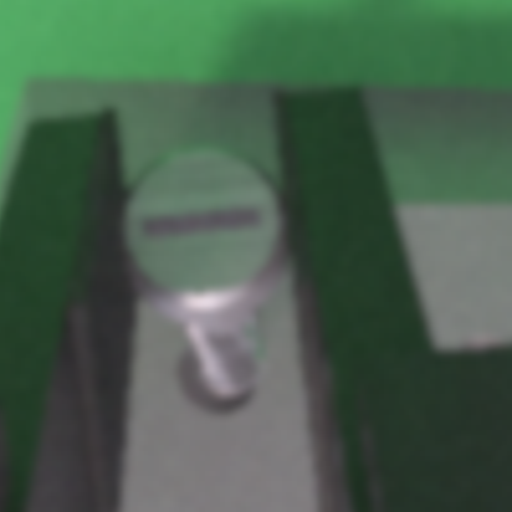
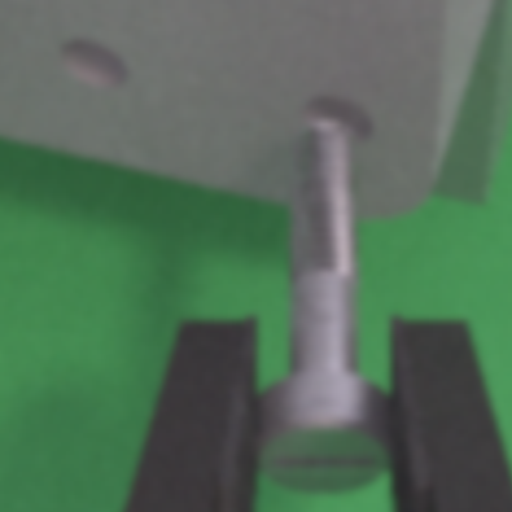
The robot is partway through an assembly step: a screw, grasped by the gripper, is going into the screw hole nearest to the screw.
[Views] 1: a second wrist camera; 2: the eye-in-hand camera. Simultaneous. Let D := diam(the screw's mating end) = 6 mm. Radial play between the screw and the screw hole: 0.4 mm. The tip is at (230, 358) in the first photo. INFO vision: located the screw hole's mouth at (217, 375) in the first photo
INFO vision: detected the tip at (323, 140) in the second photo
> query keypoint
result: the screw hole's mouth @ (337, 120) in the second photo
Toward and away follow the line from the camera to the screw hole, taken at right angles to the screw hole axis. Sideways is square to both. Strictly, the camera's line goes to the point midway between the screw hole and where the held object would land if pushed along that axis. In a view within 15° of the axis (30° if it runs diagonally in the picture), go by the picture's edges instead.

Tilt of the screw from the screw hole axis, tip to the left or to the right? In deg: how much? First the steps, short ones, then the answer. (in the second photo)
Tip at (323, 140)
30 mm back along its center line: (323, 418)
If it were straight, that would be at (218, 424)
The difference has a component of 95.4 px to the right
At about 12.32 px/mm, that's 95.4 / 12.32 = 7.7 mm
Its rear end leans asin(7.7 / 30) = 15° that way, so its tip points to the left
So: left, 15 deg

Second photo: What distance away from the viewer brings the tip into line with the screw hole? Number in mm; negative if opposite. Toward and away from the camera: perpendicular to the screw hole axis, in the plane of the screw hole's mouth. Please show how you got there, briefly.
The second photo: tip at (323, 140), screw hole at (337, 120)
The first photo: tip at (230, 358), screw hole at (217, 375)
Let g be the gap along the axis, d the offset away from the second photo's camera, and s the offset to the right in the second photo
s ≈ -0.6 mm
In the second photo it looks 2.2 mm out along the axis: 0.82 g + 0.57 d = 2.2
In the first photo it looks 1.7 mm out along the axis: 0.43 g + 0.84 d - 0.33 s = 1.7
Solving: g = 2.2 mm, d = 0.6 mm
So: -0.6

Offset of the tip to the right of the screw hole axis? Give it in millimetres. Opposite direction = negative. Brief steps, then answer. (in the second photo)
Tip at (323, 140), screw hole at (337, 120)
Gap along the axis ≈ 2.1 mm
Pushed straight in, it lands at (330, 122)
Its miss has a component of 6.3 px to the left
Scale that way ≈ 10.92 px/mm
Offset = 6.3 / 10.92 = 0.6 mm
So: -0.6

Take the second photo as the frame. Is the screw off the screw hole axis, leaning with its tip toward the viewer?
no

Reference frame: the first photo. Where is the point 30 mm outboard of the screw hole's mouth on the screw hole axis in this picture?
(309, 215)

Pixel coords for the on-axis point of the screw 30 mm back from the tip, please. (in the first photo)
(206, 241)

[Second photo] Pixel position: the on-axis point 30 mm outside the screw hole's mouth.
(234, 400)

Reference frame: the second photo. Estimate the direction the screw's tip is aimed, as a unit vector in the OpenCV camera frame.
[0.00, -0.78, 0.63]

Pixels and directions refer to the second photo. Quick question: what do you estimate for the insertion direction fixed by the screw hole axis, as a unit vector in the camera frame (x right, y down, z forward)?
[0.29, -0.80, 0.52]

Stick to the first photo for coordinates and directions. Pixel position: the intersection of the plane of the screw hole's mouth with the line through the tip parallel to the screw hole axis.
(224, 368)
